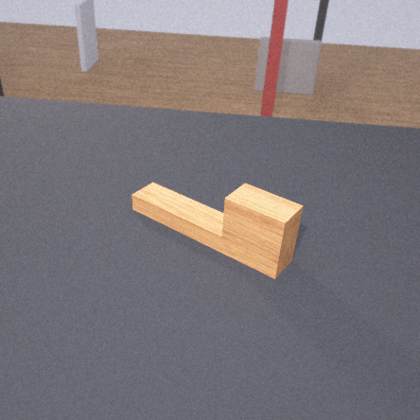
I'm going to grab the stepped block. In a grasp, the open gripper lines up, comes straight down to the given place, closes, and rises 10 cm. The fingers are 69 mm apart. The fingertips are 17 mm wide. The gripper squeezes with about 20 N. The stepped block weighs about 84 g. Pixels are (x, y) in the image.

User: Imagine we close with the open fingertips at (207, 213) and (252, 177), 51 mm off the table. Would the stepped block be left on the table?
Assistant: No.
